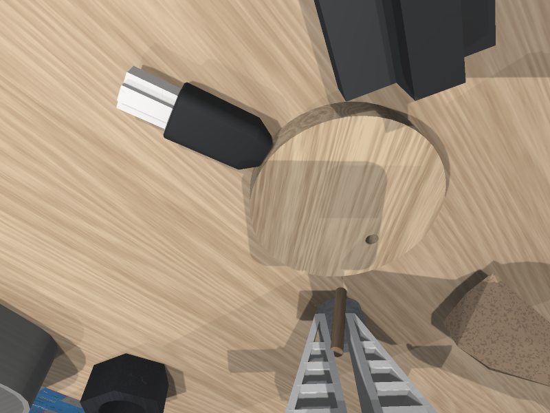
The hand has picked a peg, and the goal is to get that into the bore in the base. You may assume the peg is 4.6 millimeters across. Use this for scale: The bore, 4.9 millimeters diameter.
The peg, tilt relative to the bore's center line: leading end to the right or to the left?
Right
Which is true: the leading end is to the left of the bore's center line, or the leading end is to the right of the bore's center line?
Left
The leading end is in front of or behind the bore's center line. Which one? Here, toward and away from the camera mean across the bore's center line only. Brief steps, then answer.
Leading end at [341, 291], bore at [372, 239]
Gap along the axis ≈ 3.9 mm
Pushed straight in, it lands at [339, 284]
Its miss has a component of 33.5 px away from the viewer
Scale that way ≈ 1.72 px/mm
Offset = 33.5 / 1.72 = 19.5 mm
Answer: Behind
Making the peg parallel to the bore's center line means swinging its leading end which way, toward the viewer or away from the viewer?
Toward
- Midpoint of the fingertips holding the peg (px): [334, 317]
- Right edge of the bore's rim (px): [378, 238]
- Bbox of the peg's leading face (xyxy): [335, 286, 346, 295]
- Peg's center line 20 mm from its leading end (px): [338, 325]
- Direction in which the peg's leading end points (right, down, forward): [0.21, -0.42, 0.88]
